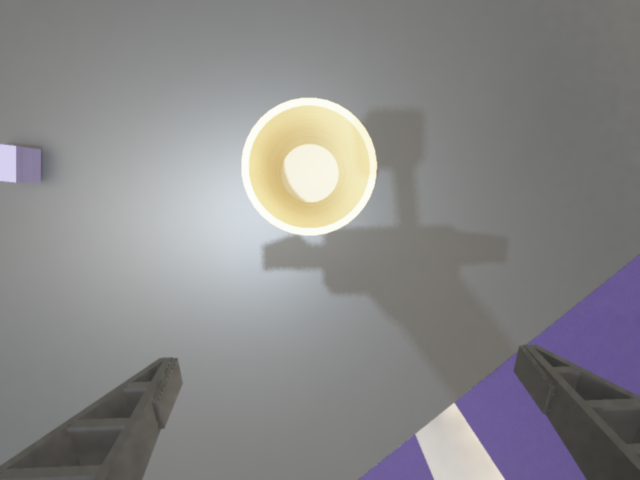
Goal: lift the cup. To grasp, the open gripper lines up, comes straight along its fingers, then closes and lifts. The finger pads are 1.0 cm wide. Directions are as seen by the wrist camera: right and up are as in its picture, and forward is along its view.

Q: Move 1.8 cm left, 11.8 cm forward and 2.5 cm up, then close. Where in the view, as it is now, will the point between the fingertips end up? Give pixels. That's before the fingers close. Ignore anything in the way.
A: [305, 260]

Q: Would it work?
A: No.

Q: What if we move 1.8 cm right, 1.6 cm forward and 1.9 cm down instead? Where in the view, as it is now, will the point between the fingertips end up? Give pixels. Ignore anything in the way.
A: [398, 405]

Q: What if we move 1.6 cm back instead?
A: [354, 383]
